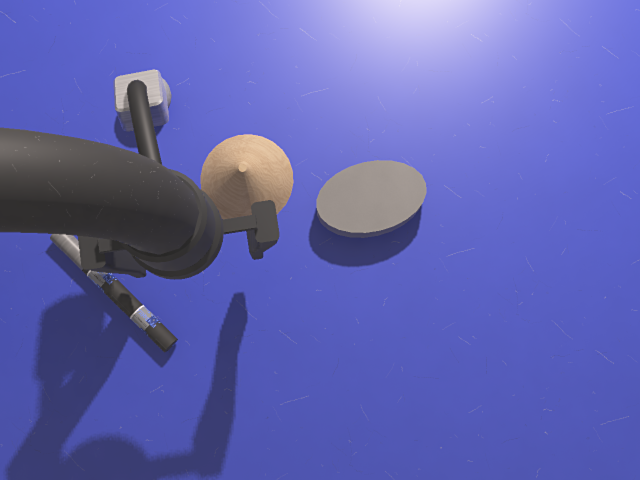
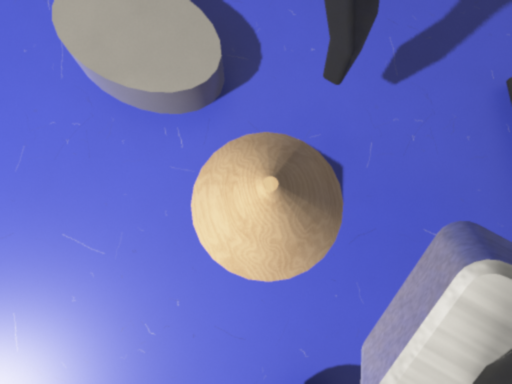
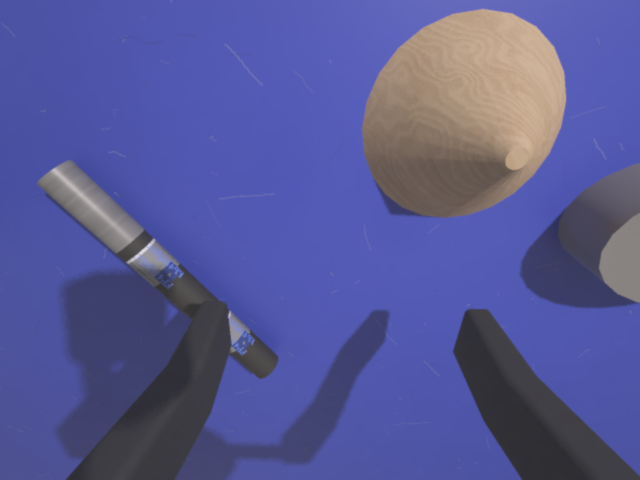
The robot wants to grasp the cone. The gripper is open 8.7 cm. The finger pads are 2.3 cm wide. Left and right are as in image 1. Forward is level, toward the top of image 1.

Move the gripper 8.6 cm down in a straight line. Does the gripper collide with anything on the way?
Yes
